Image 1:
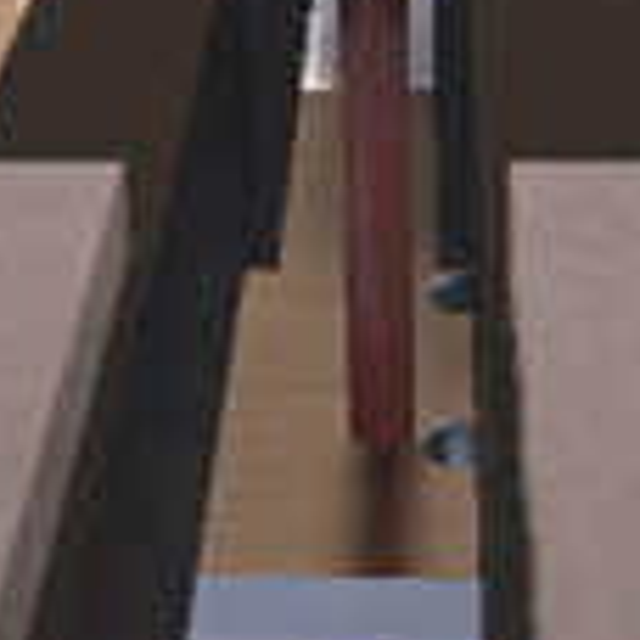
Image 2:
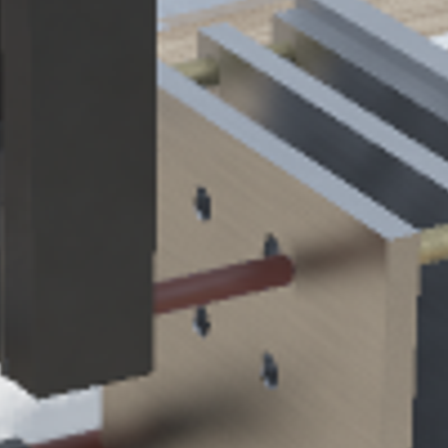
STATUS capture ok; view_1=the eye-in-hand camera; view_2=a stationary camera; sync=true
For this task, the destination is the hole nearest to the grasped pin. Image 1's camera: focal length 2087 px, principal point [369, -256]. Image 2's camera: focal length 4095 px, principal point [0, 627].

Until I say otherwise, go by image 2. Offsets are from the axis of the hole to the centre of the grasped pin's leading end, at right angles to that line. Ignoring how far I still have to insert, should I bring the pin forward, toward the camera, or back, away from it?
I should bring it back.
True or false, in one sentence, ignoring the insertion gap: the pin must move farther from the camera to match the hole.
True, it must move farther from the camera.
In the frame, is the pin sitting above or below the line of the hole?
Below
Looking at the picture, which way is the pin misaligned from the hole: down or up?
Down
